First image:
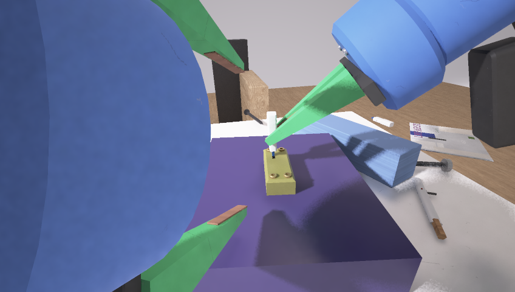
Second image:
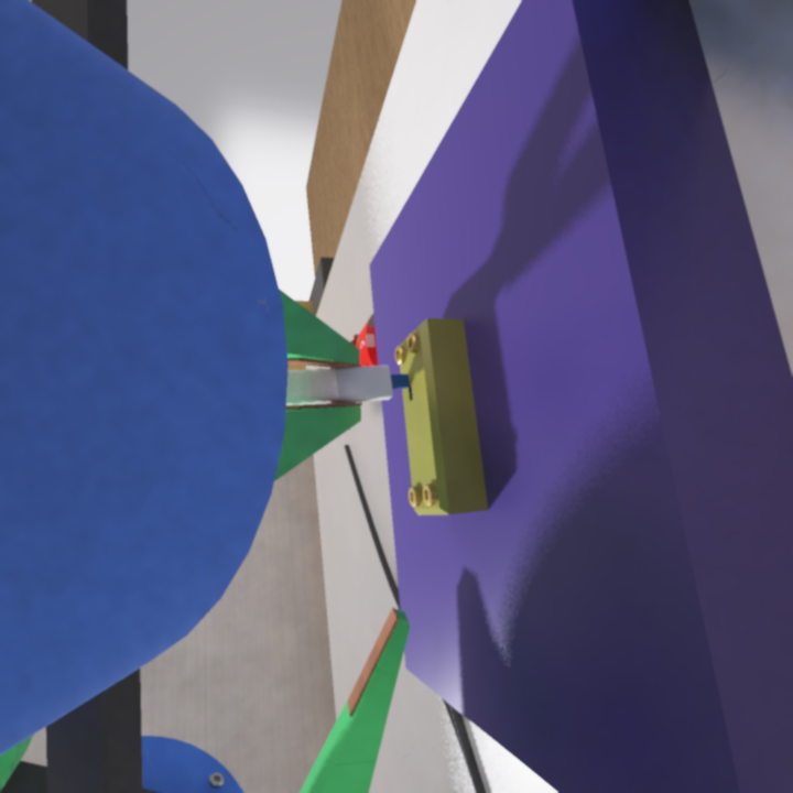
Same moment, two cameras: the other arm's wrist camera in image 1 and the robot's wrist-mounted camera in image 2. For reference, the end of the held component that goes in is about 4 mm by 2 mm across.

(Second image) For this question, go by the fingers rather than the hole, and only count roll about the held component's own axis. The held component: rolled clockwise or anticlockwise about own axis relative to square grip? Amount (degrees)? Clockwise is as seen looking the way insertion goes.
Hard to tell from this view: probably between 18 deg clockwise and 21 deg anticlockwise. A closer look or another angle would help.
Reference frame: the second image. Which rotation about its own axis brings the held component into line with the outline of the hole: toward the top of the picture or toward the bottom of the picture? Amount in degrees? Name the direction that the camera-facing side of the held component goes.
Unclear from this view: probably between 24 deg up and 15 deg down. A closer look or another angle would help.
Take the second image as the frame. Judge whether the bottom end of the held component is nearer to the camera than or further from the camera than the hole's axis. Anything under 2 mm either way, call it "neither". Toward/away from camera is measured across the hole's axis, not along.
neither
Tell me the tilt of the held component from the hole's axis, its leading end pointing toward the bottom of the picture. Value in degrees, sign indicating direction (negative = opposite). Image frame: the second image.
-3
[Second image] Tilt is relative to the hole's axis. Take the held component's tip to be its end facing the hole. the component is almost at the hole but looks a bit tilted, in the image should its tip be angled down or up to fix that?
its tip should be angled down.
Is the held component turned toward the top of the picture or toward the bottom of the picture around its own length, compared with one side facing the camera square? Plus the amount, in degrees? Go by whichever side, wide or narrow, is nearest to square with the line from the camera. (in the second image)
Hard to tell from this view: probably between 24 deg up and 15 deg down. I'd look again from closer, or from another side.
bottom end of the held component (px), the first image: [273, 155]
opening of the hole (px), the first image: [273, 157]
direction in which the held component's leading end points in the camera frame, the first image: [0.06, 0.87, 0.48]
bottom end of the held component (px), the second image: [408, 380]
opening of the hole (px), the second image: [410, 392]
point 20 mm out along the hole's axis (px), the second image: [344, 394]
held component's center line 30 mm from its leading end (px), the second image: [307, 388]
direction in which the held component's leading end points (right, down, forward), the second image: [0.95, -0.08, 0.32]
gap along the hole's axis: 0.3 mm
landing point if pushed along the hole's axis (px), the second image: [409, 380]
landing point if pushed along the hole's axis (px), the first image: [273, 155]
